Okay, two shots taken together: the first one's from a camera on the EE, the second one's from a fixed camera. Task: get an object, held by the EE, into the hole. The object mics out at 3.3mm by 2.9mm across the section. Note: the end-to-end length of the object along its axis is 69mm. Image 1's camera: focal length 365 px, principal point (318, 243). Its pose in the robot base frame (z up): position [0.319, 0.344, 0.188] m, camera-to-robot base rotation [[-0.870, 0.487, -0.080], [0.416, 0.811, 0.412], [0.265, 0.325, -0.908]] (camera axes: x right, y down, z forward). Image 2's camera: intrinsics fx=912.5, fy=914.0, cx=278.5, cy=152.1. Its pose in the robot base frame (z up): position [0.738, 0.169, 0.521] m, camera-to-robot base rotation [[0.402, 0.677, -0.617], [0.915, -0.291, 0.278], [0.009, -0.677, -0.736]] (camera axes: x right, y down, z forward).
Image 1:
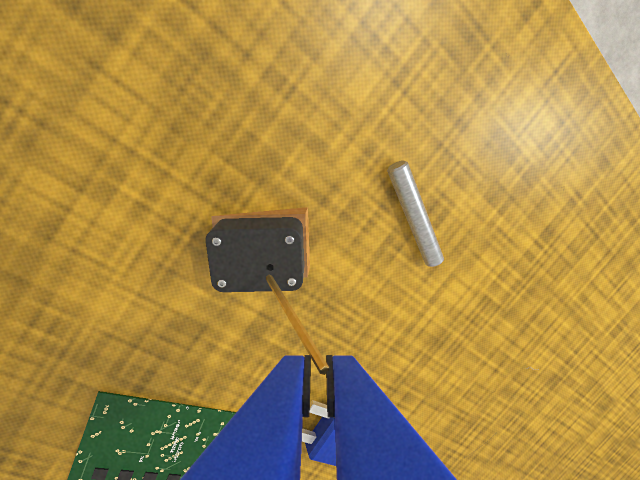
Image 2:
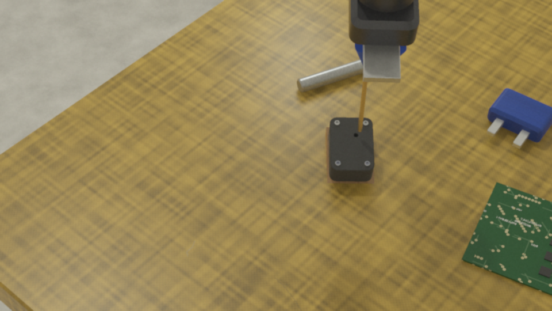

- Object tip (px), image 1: (268, 277)
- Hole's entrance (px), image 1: (270, 267)
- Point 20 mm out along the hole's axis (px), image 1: (264, 286)
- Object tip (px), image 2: (359, 130)
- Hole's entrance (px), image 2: (355, 135)
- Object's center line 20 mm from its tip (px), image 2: (362, 109)
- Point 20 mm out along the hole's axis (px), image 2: (358, 122)
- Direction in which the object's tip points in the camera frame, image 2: [-0.03, 0.75, 0.66]
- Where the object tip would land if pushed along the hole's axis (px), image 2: (358, 135)
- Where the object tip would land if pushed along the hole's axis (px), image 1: (270, 271)

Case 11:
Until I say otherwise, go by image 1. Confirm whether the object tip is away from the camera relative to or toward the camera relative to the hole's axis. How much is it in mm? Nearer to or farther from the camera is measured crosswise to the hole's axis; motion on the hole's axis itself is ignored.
2.1 mm away

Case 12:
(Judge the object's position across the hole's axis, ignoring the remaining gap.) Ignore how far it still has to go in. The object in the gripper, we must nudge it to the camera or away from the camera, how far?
To the camera, 2.1 mm.

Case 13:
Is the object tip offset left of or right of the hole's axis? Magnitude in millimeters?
0.8 mm right

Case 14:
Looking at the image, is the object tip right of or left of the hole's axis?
Right

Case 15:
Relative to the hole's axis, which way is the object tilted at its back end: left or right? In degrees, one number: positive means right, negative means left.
+20.4

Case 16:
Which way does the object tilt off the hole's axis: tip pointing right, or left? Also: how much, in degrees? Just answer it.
20.4° left

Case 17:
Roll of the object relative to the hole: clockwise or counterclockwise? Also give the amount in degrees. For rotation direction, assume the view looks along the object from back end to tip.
Hard to tell from this view: probably between 34.0° clockwise and 3.0° counterclockwise. A closer look or another angle would help.
